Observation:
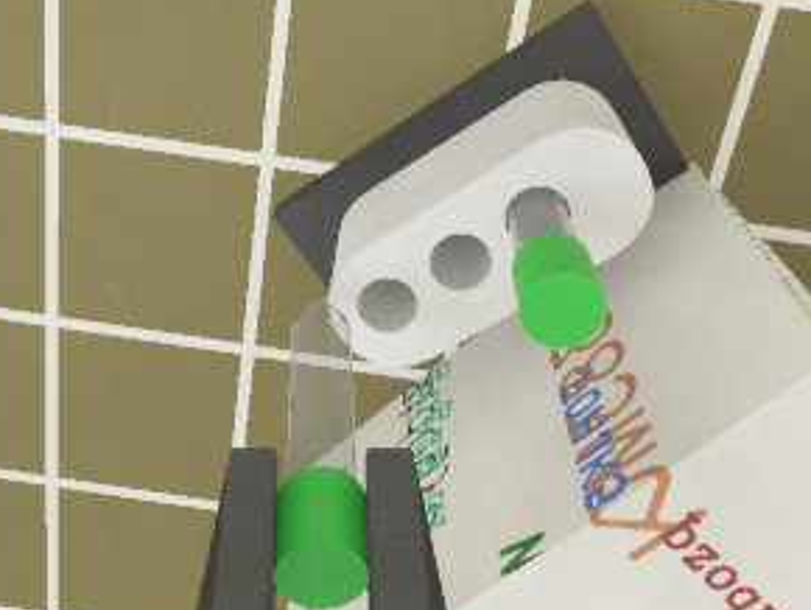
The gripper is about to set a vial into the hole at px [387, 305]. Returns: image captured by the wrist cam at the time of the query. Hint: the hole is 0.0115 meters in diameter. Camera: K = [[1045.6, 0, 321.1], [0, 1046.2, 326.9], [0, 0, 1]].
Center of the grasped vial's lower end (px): [321, 303]
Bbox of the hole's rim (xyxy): [356, 278, 418, 332]
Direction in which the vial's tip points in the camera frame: [0.00, -0.56, 0.83]
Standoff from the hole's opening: 0.3 cm
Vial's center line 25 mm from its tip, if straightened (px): [309, 370]
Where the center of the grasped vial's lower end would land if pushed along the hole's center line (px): [322, 296]

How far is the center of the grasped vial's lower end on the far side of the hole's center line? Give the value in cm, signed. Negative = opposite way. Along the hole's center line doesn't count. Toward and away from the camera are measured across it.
0.0

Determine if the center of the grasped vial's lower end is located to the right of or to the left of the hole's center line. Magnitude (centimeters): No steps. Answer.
1.2 cm left

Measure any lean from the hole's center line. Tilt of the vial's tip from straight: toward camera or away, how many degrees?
Toward, 6°

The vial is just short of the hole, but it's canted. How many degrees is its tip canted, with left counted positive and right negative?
+5°

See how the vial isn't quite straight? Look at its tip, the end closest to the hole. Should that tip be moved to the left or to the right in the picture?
Right
